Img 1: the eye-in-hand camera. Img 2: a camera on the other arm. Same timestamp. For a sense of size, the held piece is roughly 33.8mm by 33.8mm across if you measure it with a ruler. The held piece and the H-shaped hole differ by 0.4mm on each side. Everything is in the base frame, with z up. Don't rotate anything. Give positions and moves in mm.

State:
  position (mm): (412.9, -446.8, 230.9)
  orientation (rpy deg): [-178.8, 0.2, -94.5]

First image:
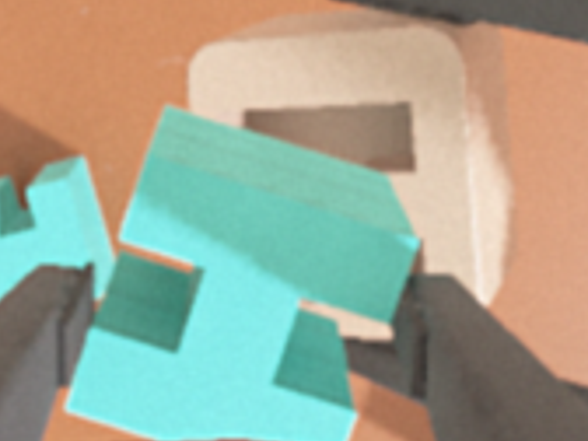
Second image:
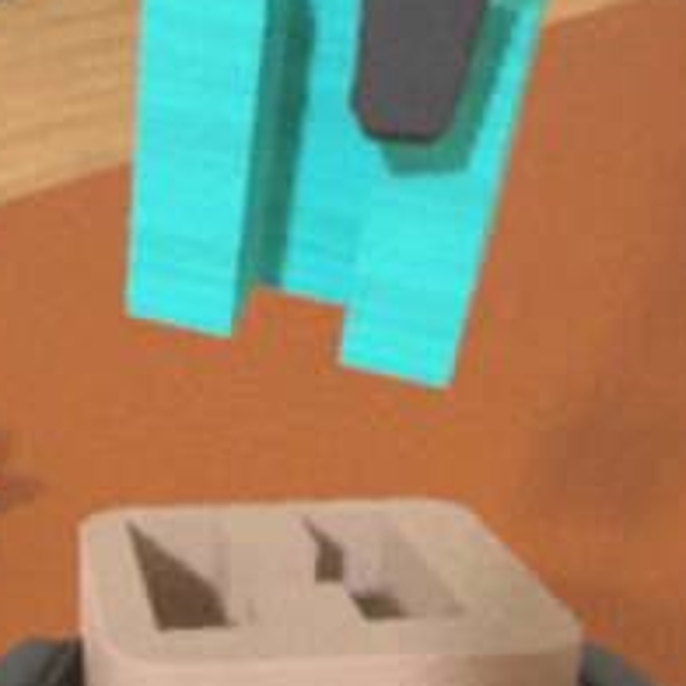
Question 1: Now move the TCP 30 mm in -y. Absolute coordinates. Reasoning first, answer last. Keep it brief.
Now at (412.9, -446.8, 230.9)
Move by (0.0, -30.0, 0.0)
x: 412.9 + 0.0 = 412.9
y: -446.8 - 30.0 = -476.8
z: 230.9 + 0.0 = 230.9
Final answer: (412.9, -476.8, 230.9)
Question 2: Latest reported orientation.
[-178.8, 0.2, -94.5]
